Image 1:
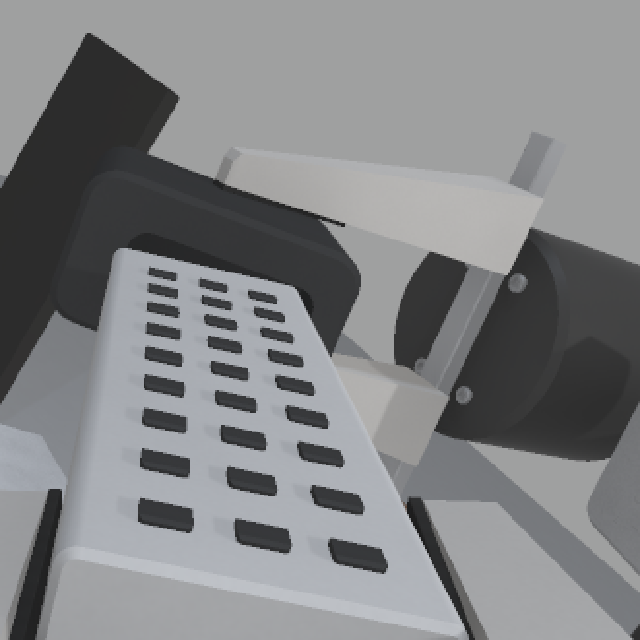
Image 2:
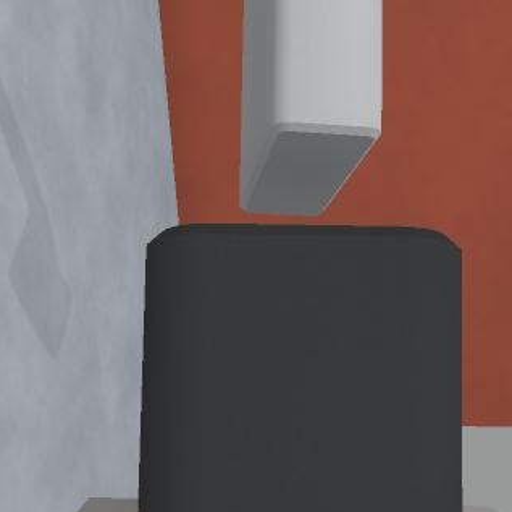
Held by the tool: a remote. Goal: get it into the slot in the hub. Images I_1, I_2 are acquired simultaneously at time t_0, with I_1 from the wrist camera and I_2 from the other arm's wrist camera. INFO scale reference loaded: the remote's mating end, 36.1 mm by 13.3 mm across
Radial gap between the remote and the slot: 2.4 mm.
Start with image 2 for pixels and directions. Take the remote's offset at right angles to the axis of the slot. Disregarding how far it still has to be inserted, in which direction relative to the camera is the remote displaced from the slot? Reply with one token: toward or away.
away

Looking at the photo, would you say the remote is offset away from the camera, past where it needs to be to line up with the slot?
Yes

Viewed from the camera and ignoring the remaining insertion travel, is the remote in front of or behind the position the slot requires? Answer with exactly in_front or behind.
behind

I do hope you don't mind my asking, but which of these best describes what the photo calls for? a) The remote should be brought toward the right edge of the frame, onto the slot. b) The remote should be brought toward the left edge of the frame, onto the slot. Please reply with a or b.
b
